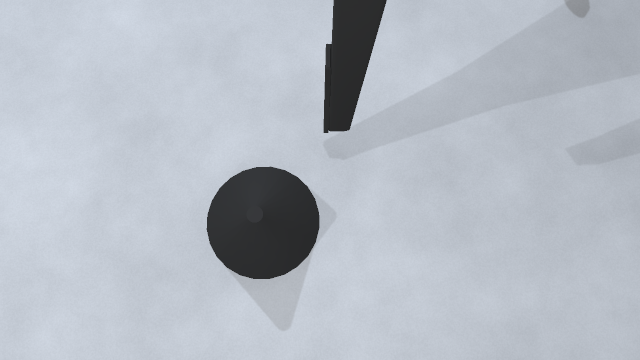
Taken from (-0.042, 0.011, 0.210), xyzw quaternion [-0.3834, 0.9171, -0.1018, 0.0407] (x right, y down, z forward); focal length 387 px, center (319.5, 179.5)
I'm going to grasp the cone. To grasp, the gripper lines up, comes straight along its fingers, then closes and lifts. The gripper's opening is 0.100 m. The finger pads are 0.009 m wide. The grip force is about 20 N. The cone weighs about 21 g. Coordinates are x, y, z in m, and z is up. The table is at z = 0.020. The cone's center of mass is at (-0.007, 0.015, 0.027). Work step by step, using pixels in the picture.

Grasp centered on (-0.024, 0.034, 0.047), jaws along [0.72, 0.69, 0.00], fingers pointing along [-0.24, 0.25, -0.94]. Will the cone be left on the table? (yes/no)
Open fingertips: (124, 273) and (369, 279)
Their height above the table: 0.027 m
Way in: clear.
Between the pads: nothing. They close 0.014 m to the side of it.
Answer: yes
